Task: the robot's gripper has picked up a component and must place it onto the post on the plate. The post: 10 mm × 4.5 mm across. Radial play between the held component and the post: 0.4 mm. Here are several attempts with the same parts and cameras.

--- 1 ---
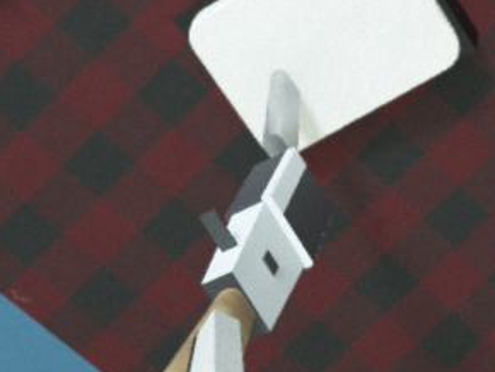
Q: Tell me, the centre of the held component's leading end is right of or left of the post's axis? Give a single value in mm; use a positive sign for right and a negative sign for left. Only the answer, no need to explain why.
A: 3.4
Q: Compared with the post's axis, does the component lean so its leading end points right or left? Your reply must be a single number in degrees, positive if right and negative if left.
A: 11.9
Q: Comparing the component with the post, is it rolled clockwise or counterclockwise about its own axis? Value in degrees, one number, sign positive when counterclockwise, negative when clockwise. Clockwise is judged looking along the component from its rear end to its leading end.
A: 0.0
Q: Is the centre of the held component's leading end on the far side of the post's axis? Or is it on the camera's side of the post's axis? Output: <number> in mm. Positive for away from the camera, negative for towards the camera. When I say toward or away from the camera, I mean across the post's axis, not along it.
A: 3.2
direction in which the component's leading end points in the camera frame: [0.21, -0.26, 0.94]

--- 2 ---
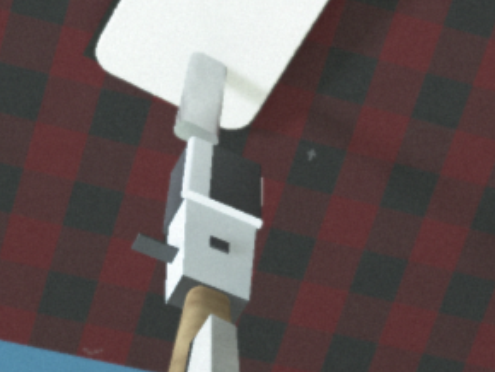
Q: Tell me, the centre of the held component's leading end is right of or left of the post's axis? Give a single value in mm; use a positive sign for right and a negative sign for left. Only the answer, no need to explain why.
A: 5.2
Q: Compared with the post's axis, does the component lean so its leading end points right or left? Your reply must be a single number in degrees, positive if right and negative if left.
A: -1.8
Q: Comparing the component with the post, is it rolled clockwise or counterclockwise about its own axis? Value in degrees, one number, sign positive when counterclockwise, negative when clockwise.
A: 2.0
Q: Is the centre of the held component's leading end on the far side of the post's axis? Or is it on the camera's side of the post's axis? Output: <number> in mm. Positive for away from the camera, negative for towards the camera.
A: 1.7
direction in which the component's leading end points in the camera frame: [-0.07, -0.33, 0.94]

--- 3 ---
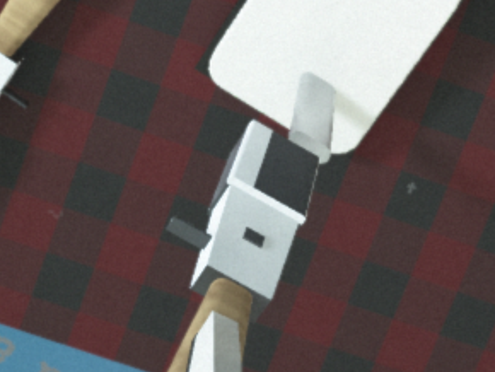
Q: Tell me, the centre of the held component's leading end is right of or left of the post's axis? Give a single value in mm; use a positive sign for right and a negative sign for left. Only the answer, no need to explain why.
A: -6.7
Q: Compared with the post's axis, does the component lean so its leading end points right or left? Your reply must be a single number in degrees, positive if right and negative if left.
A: 3.9
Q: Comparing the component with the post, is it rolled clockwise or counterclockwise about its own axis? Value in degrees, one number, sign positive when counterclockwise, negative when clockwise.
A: 2.4
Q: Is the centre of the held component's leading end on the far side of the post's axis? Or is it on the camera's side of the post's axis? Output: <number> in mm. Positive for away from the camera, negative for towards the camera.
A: -2.3
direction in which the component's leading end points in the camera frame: [0.13, -0.37, 0.92]

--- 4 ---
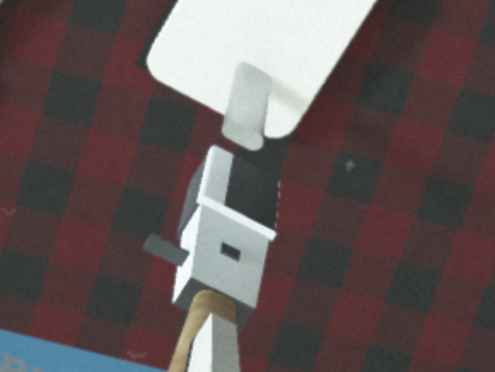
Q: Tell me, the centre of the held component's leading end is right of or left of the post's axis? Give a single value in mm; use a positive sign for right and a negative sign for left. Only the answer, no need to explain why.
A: 0.0
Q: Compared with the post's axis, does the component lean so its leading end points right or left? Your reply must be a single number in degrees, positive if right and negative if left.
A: 0.0
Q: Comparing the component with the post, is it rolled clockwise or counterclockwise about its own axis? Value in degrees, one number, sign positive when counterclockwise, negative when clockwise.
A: 0.0
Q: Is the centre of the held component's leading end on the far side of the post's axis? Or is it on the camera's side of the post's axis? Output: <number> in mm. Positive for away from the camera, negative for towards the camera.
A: 0.0
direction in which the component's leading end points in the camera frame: [0.00, -0.29, 0.96]

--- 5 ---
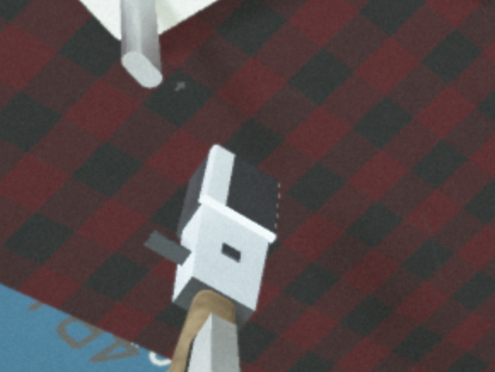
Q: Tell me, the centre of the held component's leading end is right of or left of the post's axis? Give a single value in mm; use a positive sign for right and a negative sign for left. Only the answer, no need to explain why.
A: 15.6
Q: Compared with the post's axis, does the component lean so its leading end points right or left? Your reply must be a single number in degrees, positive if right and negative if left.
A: 10.4
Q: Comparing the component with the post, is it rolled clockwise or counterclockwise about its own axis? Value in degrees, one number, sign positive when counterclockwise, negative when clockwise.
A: 25.4
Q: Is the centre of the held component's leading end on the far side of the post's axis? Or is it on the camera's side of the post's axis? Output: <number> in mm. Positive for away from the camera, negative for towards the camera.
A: 28.3
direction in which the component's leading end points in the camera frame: [0.00, -0.29, 0.96]

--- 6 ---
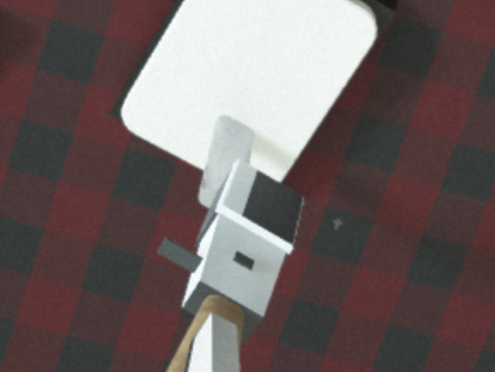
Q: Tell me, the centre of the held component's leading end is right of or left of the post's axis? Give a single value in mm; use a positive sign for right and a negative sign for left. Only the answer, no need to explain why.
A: 7.7
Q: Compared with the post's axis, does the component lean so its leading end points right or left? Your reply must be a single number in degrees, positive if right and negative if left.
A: 5.5
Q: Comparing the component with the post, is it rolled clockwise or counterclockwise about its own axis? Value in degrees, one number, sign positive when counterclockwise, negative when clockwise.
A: 0.8
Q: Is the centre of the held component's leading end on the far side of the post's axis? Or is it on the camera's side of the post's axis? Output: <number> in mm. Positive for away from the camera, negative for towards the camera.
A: -3.5
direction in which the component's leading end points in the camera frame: [0.09, -0.24, 0.97]

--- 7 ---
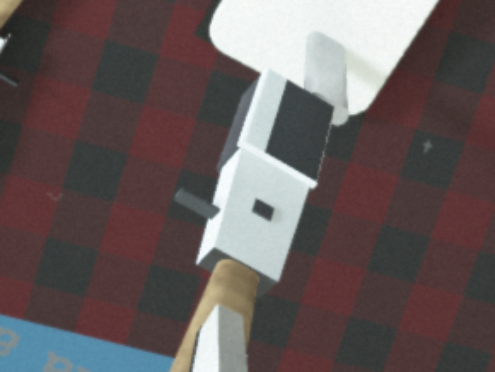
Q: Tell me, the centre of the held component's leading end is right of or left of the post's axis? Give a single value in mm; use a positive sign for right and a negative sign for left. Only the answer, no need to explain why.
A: -7.5
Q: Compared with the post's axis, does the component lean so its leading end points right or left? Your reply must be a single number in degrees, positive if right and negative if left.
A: 9.5
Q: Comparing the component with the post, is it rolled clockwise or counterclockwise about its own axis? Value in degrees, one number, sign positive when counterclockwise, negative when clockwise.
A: -3.3
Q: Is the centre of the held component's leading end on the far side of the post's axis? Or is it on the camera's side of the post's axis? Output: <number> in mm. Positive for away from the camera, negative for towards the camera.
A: -3.4
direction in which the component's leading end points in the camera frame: [0.18, -0.57, 0.80]

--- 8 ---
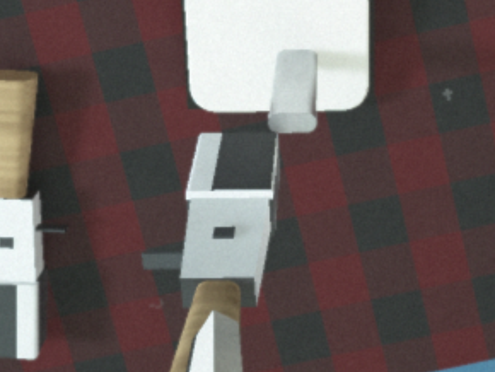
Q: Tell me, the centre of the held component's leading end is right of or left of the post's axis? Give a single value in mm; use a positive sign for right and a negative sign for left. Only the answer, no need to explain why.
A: -9.8
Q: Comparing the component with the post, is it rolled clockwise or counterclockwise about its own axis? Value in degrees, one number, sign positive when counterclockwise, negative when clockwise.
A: 0.5
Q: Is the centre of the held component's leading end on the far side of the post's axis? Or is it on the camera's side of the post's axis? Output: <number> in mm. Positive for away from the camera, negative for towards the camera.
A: 7.0
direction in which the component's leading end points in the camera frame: [0.01, -0.38, 0.93]
